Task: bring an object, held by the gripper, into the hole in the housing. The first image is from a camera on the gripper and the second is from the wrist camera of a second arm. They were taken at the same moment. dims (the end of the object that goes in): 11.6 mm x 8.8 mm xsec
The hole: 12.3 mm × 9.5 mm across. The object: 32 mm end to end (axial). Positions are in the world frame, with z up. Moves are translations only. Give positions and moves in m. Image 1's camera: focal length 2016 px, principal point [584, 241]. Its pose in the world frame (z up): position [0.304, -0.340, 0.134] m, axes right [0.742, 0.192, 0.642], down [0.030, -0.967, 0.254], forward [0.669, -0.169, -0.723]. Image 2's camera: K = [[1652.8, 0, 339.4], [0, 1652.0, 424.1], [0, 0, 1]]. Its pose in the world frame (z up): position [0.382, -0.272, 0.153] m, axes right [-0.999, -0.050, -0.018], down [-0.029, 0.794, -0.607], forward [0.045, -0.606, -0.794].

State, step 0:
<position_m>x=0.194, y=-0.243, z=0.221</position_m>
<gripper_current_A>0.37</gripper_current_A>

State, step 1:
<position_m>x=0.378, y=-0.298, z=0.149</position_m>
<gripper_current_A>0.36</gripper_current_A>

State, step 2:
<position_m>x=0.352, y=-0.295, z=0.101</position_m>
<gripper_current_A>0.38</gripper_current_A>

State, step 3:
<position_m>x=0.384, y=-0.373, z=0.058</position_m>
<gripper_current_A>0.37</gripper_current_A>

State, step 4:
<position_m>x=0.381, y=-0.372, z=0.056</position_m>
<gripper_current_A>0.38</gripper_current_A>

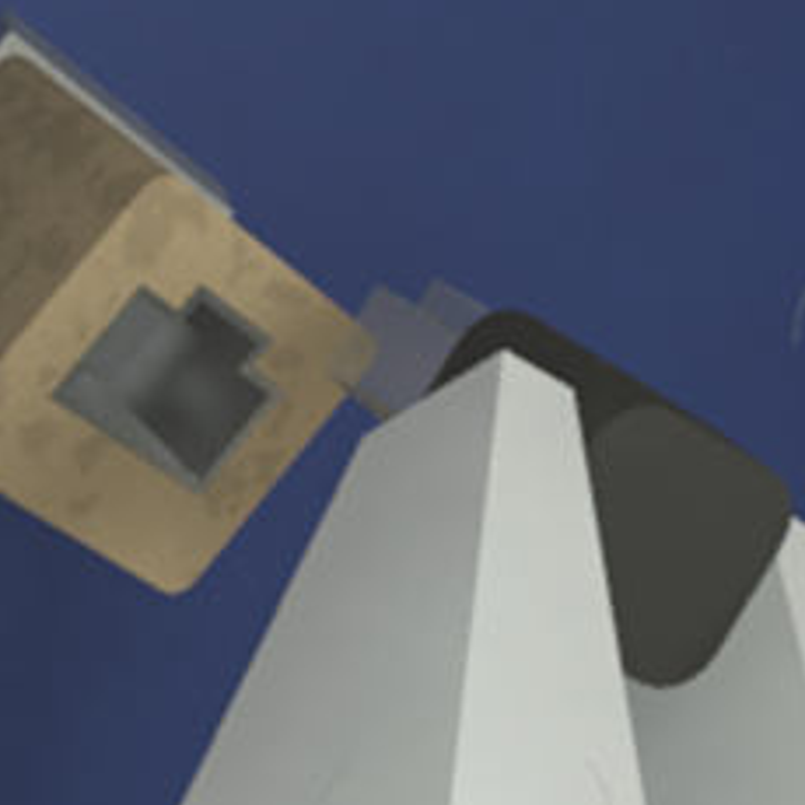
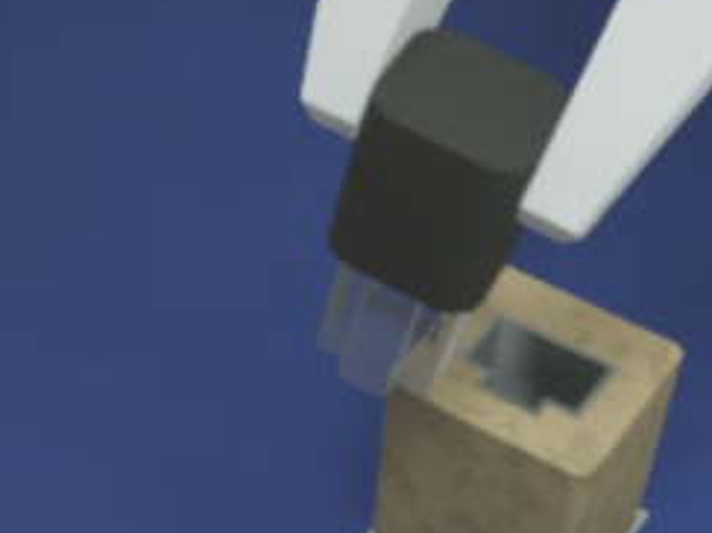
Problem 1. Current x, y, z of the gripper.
x=0.381, y=-0.372, z=0.056
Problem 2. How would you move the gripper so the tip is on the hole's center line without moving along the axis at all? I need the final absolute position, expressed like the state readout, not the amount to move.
x=0.366, y=-0.376, z=0.055
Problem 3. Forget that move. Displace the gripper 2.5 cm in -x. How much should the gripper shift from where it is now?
x=-0.025, y=0.000, z=0.000
